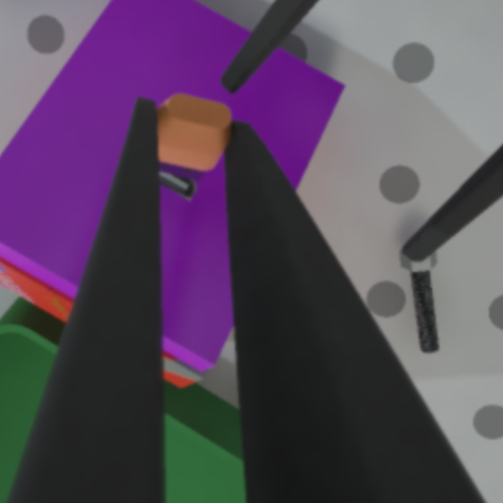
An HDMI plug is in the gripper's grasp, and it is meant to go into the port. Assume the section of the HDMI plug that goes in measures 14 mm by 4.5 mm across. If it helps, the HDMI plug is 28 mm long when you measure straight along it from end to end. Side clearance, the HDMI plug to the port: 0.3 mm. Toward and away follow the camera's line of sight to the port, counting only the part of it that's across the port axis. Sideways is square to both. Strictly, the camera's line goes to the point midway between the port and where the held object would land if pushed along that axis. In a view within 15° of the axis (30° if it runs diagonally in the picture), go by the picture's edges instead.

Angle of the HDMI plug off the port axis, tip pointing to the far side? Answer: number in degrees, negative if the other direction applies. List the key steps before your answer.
If it were straight, the HDMI plug would be seen about 23° from end-on
It's seen about 28° from end-on
Its tail end leans 28 - 23 = 5° to the far side, so its tip points to the near side
Answer: -5

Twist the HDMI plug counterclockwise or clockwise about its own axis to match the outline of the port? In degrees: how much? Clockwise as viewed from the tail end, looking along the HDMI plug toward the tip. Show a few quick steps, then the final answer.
Across its tip, its midline runs from (145, 160) to (200, 173)
Matched to the port, that would run from (148, 153) to (198, 180)
So it's rolled about 18° counterclockwise
Answer: Clockwise, 18 degrees

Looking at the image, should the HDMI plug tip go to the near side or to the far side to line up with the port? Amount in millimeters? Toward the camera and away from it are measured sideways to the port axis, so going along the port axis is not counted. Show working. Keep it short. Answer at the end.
Tip at (173, 166), port at (168, 175)
Gap along the axis ≈ 6.2 mm
Pushed straight in, it lands at (168, 175)
Its miss has a component of 0.0 px to the far side
Scale that way ≈ 3.72 px/mm
Offset = 0.0 / 3.72 = 0.0 mm
Answer: 0.0 mm
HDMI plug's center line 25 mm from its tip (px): (196, 118)
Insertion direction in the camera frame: [-0.22, 0.41, 0.88]
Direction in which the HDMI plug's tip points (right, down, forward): [-0.24, 0.49, 0.84]
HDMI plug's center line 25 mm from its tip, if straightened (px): (194, 127)
